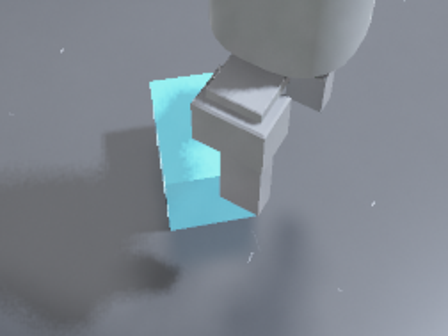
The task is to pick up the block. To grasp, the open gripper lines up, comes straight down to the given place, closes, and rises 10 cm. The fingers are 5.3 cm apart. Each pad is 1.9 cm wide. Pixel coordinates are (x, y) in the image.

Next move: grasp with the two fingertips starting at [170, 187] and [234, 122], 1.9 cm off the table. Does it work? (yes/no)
no
